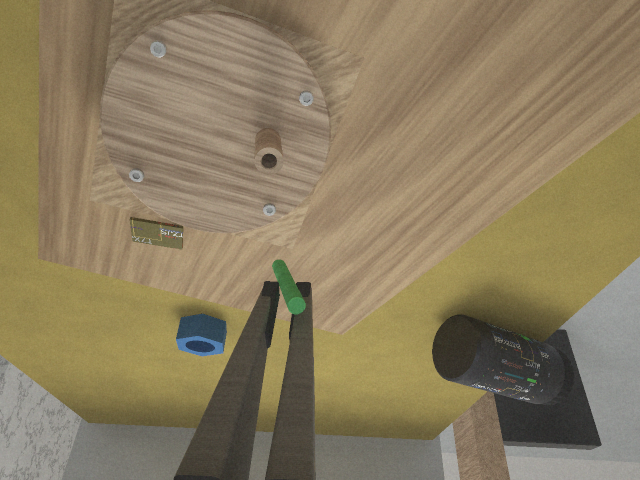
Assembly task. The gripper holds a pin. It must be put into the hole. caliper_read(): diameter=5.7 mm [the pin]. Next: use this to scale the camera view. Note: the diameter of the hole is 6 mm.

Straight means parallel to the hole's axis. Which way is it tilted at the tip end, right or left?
left
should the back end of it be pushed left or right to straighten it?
left
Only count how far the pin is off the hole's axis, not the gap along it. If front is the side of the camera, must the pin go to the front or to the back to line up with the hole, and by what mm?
To the front, 43.4 mm.
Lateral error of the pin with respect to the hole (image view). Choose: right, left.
Right
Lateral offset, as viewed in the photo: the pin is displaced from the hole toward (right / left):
Right
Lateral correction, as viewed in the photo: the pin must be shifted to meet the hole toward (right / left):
Left
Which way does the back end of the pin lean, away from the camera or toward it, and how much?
Toward the camera, 19 degrees.
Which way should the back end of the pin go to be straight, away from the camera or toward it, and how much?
Away from the camera, 19 degrees.
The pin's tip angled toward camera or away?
away
